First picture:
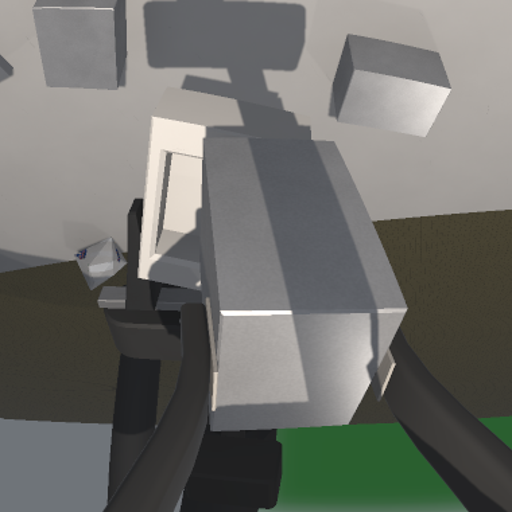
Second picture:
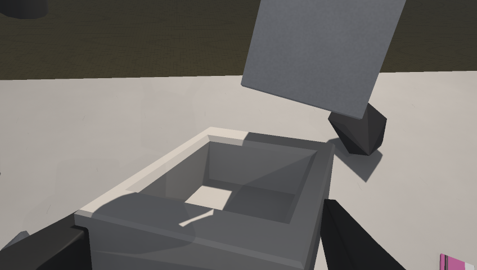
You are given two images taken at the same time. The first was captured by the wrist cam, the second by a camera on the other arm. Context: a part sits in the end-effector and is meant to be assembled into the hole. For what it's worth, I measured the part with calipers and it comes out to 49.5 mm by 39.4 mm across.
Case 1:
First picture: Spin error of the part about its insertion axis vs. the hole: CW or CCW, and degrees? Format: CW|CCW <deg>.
CCW 6.9
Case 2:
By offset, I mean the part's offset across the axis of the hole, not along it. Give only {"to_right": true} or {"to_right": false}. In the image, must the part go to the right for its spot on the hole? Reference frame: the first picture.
{"to_right": false}
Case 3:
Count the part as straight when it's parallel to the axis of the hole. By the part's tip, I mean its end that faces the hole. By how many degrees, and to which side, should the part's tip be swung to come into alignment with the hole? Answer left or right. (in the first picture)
11.4 degrees, right
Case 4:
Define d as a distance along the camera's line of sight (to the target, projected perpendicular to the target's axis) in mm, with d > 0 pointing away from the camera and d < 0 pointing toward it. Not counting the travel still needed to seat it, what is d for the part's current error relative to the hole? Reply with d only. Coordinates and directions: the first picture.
-29.5
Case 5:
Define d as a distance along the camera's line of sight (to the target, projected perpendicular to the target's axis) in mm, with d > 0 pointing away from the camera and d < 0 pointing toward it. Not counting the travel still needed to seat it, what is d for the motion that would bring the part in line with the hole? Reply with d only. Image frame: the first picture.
29.5
